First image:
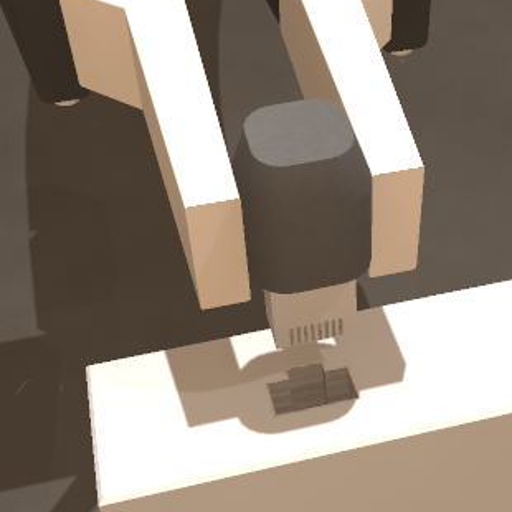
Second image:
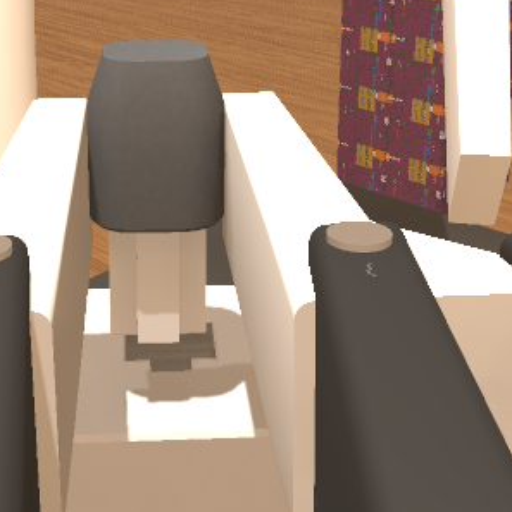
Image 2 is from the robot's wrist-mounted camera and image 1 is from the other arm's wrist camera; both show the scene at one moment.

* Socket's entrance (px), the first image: x=312, y=390
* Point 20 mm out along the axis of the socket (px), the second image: x=168, y=215
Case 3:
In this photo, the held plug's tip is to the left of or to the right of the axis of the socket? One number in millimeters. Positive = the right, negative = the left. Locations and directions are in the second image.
-1.5
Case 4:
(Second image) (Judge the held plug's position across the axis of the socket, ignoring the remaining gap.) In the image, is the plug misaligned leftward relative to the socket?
Yes
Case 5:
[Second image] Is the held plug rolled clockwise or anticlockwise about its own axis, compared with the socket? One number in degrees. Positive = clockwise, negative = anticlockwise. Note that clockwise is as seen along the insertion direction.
0
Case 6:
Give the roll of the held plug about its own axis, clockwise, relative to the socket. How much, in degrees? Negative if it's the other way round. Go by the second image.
0
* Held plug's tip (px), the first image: x=311, y=324
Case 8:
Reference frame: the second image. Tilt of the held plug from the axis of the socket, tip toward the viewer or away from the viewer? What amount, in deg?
12° toward
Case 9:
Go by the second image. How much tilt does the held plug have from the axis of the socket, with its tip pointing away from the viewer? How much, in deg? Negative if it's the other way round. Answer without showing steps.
-12
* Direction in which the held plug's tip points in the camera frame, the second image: [0.01, 0.97, 0.23]
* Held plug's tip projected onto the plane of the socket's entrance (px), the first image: x=315, y=365
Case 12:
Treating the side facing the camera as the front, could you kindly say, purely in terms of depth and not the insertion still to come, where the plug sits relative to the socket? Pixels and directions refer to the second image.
In front of it
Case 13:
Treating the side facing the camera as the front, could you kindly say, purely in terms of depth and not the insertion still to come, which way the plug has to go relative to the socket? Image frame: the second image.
Toward the back
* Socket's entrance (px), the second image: x=169, y=341
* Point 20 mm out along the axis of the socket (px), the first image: x=300, y=277
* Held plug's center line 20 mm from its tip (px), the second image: x=156, y=171
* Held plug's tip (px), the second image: x=157, y=322
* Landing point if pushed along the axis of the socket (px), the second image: x=158, y=369
